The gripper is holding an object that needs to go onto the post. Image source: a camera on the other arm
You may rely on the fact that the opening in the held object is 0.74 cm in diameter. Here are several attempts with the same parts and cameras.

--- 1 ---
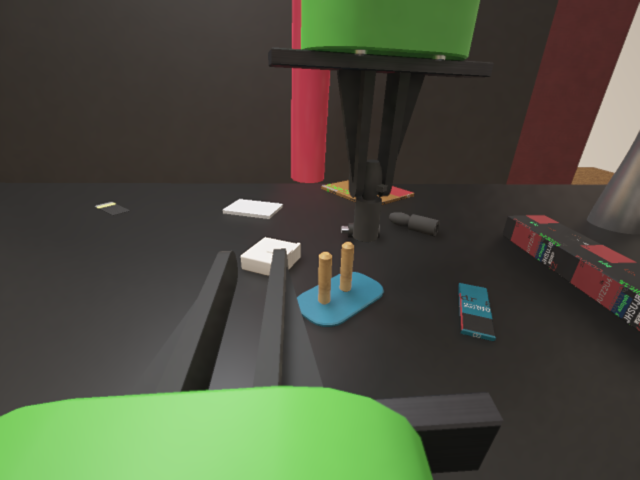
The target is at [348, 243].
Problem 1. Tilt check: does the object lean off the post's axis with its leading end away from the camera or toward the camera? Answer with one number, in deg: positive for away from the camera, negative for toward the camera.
2.1
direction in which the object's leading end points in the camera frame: [-0.02, 0.88, 0.47]

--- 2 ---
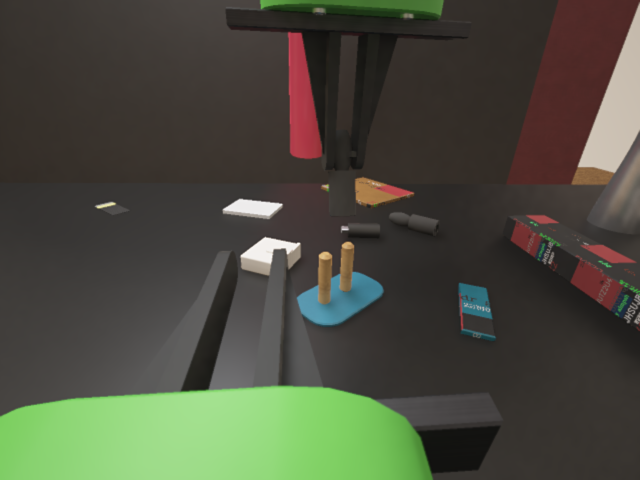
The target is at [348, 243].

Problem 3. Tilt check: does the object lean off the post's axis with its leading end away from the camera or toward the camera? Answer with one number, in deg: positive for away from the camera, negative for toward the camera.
-15.8
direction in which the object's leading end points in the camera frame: [0.03, 0.98, 0.17]

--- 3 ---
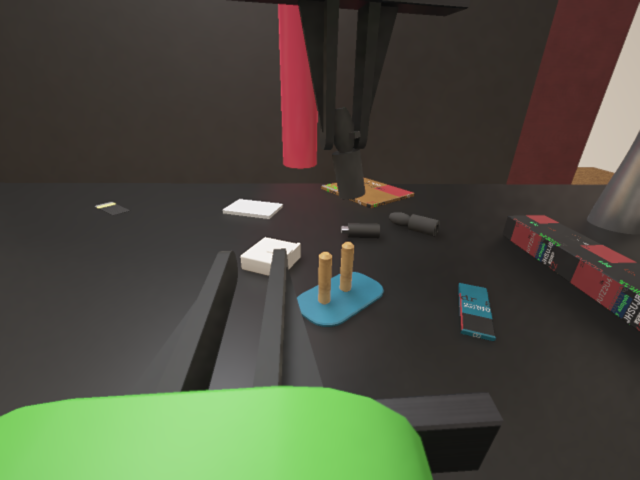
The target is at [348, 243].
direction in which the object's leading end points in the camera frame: [0.19, 0.89, 0.42]

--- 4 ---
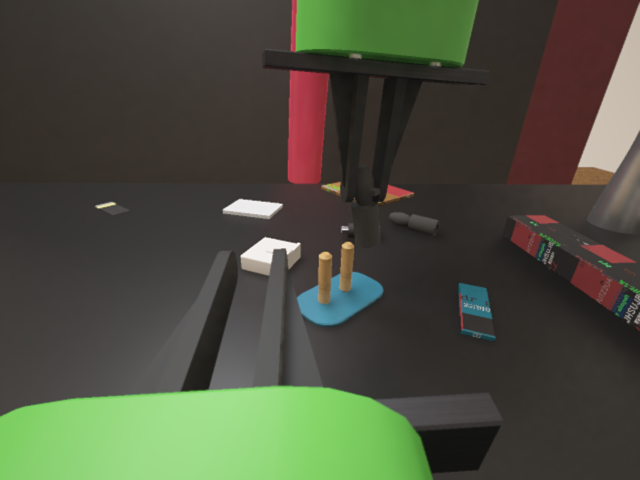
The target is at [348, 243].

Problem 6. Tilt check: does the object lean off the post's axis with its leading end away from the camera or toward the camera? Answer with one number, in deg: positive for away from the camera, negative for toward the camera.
3.3
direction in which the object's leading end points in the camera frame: [0.15, 0.87, 0.46]

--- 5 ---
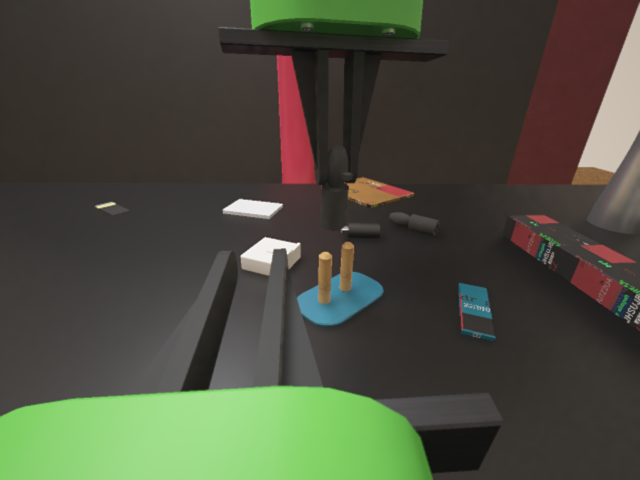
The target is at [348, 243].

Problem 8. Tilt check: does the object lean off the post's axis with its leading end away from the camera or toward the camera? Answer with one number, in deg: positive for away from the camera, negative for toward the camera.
7.1
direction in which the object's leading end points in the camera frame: [-0.04, 0.84, 0.55]

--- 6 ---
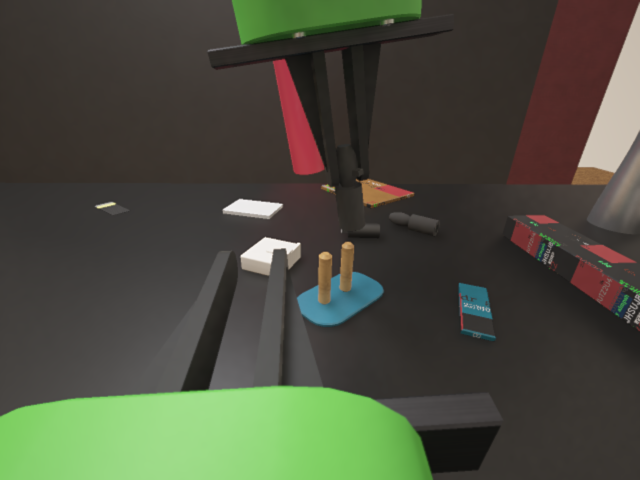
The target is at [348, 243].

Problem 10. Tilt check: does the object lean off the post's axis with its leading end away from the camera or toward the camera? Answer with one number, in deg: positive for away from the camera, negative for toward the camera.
3.0
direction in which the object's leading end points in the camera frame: [0.14, 0.87, 0.46]

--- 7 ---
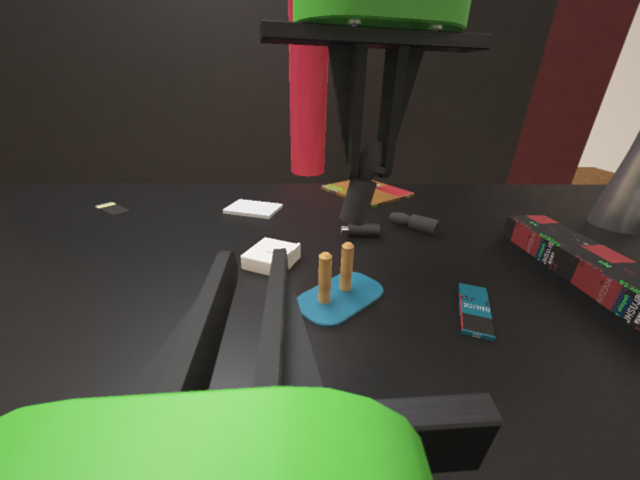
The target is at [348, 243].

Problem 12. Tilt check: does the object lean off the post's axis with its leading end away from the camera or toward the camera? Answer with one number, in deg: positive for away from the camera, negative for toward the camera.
-4.9
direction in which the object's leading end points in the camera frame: [-0.24, 0.90, 0.37]

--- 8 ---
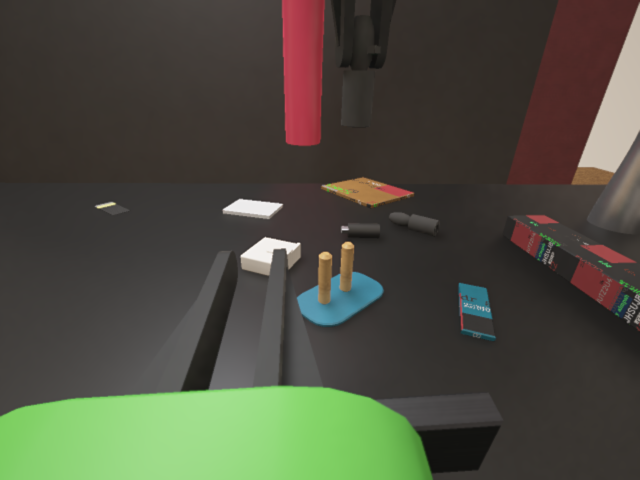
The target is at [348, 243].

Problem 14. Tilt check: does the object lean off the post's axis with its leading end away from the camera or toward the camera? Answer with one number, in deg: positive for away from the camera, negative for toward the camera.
0.0
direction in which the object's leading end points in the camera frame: [-0.02, 0.90, 0.44]
